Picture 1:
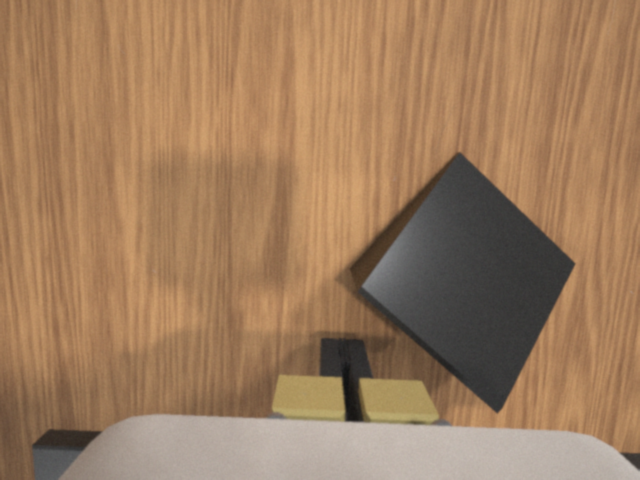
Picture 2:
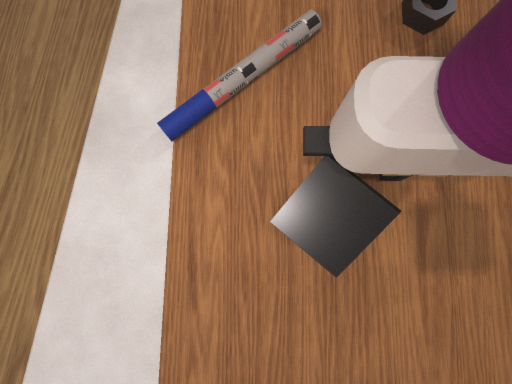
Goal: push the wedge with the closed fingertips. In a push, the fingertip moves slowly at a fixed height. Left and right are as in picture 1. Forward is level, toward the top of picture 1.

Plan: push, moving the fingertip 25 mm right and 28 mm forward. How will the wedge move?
It slides, and turns clockwise by about 25° (seen from above).
